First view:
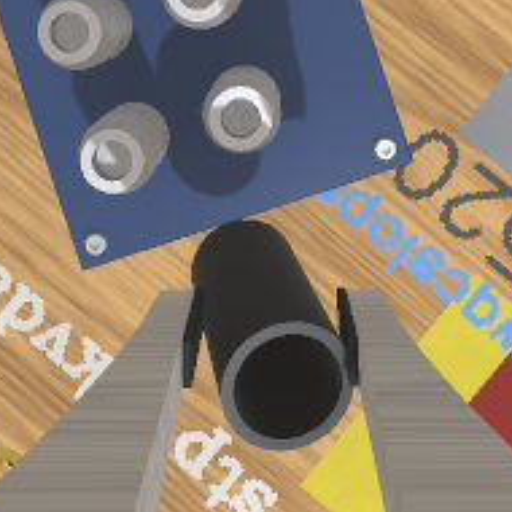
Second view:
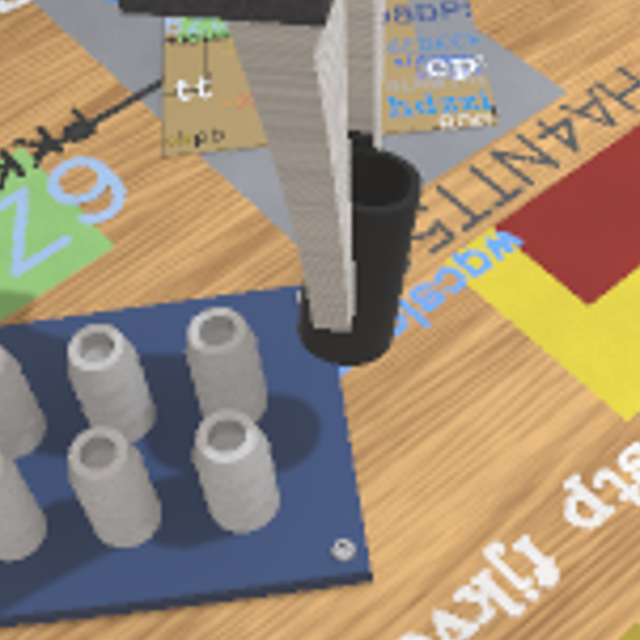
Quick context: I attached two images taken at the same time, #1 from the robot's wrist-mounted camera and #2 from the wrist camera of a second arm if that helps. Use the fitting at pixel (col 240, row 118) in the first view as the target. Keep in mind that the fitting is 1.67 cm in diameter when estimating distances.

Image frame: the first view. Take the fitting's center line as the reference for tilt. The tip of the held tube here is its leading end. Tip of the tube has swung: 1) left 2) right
1

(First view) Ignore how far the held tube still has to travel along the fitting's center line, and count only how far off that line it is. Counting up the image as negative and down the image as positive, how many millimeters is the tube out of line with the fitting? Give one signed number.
+29 mm

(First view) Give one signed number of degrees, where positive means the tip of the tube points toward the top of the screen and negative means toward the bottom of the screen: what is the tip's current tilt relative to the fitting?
7

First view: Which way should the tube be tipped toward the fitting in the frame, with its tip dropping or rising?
dropping

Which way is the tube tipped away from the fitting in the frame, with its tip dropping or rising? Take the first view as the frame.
rising
